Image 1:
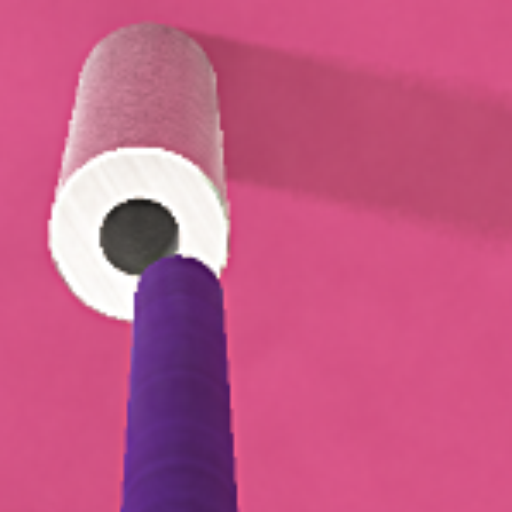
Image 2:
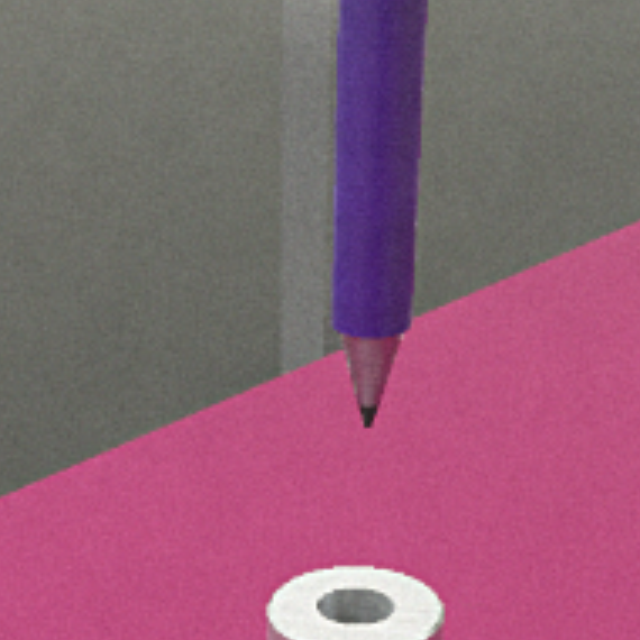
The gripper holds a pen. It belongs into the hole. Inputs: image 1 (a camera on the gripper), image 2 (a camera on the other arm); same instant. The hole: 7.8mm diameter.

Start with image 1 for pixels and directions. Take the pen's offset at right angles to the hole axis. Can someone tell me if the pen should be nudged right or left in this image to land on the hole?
It should be nudged left.
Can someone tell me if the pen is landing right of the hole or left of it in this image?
It's landing right of it.
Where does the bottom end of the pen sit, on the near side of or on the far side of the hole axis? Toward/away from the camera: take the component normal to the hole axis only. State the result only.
near side
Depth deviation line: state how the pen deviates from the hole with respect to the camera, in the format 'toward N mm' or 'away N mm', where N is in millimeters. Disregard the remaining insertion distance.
toward 2.6 mm
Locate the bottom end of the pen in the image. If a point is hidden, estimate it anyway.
(178, 262)
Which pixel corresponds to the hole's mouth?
(139, 237)
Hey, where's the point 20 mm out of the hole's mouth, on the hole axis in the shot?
(136, 302)
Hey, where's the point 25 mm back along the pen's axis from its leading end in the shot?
(179, 359)
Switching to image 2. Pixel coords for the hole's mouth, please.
(355, 606)
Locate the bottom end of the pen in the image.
(367, 426)
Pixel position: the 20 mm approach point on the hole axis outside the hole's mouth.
(362, 411)
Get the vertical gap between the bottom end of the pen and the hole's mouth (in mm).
16.7
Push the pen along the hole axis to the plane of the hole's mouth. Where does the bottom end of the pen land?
(362, 585)
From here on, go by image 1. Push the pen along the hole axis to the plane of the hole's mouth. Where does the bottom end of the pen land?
(178, 211)
